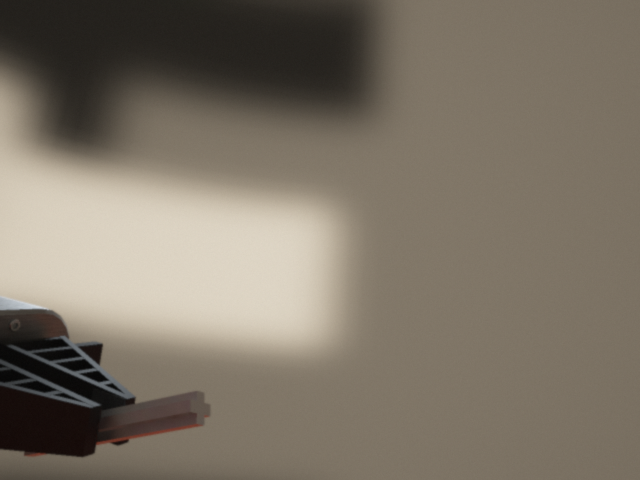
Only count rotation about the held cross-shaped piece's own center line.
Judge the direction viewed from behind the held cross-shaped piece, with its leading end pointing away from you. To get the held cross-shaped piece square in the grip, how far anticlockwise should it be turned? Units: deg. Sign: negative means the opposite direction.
-18
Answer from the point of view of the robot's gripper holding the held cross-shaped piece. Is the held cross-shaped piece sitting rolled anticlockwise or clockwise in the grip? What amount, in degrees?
Anticlockwise, 18°
